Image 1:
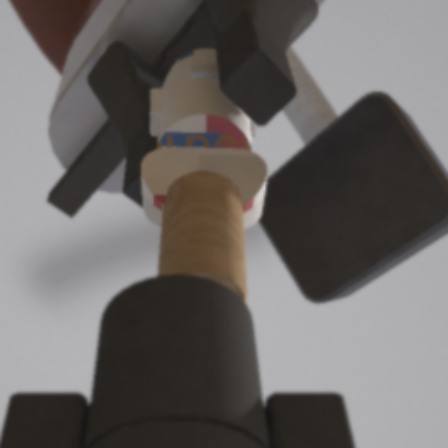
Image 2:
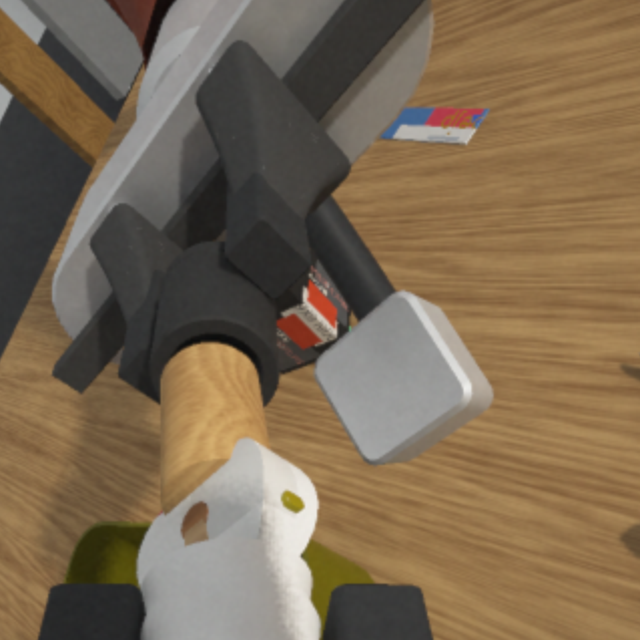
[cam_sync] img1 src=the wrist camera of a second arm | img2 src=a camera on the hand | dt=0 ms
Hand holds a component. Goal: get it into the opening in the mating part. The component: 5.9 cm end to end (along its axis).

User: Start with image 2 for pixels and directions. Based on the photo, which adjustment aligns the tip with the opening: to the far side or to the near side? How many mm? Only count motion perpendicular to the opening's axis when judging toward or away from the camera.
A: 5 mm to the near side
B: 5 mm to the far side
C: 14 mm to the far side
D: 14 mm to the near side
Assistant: B
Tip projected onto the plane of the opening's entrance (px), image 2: [211, 347]
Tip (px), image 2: [209, 383]
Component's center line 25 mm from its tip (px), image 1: [203, 193]
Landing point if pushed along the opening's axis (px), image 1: [202, 348]
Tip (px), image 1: [201, 302]
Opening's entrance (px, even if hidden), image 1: [176, 330]
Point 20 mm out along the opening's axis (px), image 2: [210, 467]
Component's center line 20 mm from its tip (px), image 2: [218, 489]
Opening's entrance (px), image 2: [214, 376]
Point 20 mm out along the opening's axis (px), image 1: [176, 234]

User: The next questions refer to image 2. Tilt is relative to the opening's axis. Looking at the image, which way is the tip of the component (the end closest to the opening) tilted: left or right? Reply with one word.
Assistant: left

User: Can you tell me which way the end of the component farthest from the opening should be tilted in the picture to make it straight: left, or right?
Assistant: Left

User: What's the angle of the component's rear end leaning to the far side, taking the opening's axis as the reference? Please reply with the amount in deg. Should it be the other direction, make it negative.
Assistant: 1

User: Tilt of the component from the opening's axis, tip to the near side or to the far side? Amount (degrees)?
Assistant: Near side, 1°
